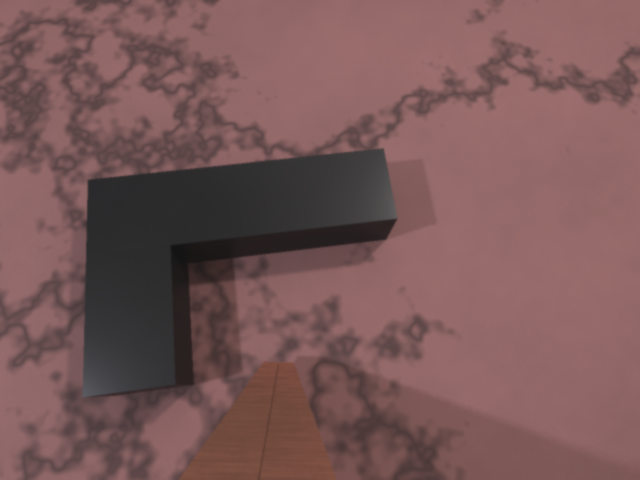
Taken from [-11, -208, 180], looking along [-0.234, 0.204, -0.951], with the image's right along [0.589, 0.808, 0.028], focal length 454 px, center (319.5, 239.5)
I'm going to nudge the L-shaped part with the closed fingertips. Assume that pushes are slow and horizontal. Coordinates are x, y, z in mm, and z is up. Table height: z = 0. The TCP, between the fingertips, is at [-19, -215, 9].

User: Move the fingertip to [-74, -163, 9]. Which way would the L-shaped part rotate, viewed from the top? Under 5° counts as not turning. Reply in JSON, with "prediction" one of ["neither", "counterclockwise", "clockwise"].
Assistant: {"prediction": "counterclockwise"}
